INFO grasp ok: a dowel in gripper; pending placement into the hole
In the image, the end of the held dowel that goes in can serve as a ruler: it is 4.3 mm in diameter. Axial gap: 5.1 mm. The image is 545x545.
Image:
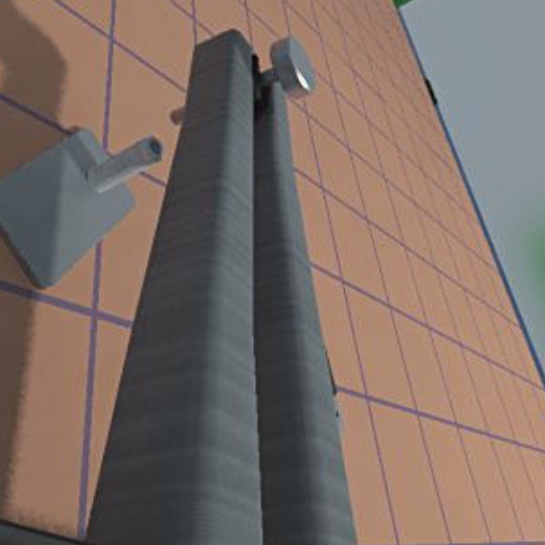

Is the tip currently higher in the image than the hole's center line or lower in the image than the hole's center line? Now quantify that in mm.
4 mm higher
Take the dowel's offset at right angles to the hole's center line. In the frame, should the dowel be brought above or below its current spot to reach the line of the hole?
Below
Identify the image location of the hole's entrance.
[155, 147]
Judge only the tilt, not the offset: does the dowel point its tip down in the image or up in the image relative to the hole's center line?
up
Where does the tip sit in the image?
[173, 119]
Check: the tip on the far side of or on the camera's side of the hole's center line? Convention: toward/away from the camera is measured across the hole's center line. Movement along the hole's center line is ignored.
far side
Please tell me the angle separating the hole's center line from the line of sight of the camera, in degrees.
56
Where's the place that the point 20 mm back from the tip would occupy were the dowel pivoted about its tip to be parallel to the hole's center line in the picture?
[229, 86]
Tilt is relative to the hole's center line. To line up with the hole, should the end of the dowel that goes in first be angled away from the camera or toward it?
away
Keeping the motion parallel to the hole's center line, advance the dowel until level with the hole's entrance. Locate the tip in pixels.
[159, 126]
